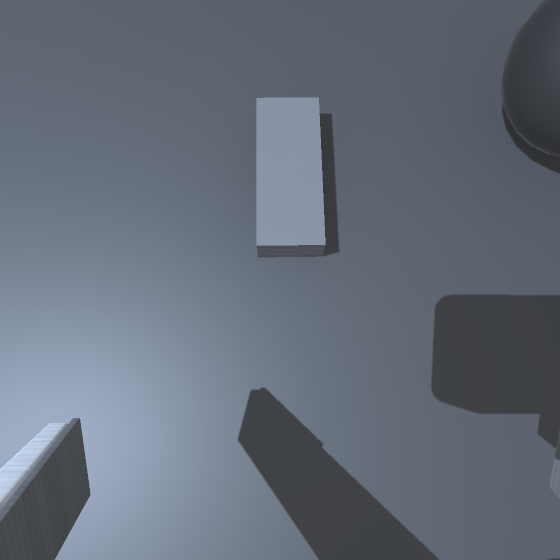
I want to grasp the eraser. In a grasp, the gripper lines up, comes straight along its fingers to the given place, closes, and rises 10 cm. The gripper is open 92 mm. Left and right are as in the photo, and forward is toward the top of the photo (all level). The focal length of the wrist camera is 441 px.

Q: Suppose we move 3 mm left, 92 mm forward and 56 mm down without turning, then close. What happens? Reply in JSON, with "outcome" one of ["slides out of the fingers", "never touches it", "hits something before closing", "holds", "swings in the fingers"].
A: {"outcome": "holds"}
